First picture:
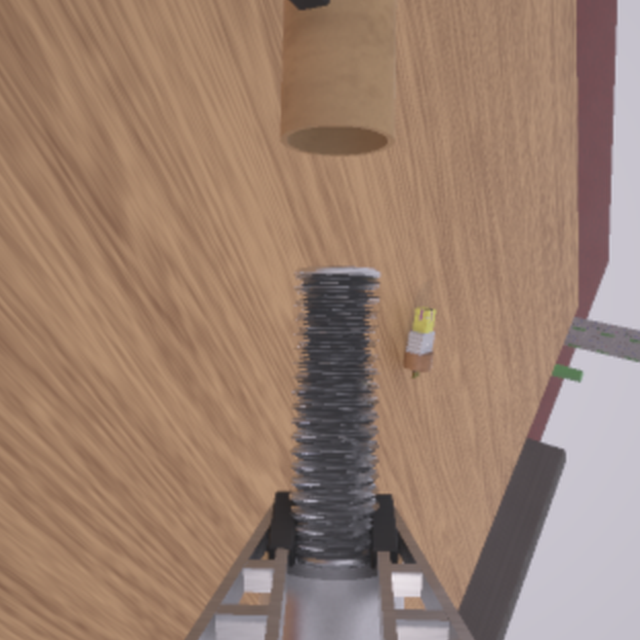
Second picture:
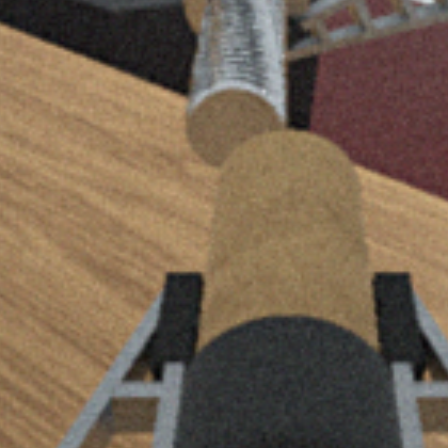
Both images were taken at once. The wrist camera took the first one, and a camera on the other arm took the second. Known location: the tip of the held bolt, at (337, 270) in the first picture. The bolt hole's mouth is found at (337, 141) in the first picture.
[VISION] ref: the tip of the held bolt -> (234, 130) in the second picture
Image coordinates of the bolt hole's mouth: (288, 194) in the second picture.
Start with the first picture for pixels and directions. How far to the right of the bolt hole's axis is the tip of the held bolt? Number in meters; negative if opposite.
+0.001

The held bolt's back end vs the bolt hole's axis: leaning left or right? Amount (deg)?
0°

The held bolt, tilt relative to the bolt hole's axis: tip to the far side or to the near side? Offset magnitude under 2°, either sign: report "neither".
neither

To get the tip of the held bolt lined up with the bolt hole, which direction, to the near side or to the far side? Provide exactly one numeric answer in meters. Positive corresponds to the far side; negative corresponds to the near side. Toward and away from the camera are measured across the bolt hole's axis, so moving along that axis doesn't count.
-0.011

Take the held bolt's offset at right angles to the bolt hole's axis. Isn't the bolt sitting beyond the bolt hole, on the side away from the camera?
Yes

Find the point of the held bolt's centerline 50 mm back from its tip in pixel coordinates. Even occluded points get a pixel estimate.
(333, 499)

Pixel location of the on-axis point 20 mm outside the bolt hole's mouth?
(335, 235)

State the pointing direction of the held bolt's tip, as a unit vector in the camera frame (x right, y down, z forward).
[0.02, -1.00, 0.08]

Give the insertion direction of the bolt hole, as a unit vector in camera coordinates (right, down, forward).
[0.02, -1.00, 0.08]

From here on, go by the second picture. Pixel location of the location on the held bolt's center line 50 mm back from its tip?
(244, 20)

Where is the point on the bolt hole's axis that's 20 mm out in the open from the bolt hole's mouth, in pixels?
(288, 131)

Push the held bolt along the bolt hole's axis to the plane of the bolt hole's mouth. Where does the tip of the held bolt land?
(227, 212)

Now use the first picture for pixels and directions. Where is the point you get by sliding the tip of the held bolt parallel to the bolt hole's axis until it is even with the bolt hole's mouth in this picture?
(339, 155)

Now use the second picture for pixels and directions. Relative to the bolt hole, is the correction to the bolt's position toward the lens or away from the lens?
Toward the lens

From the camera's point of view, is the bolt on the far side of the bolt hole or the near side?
The far side
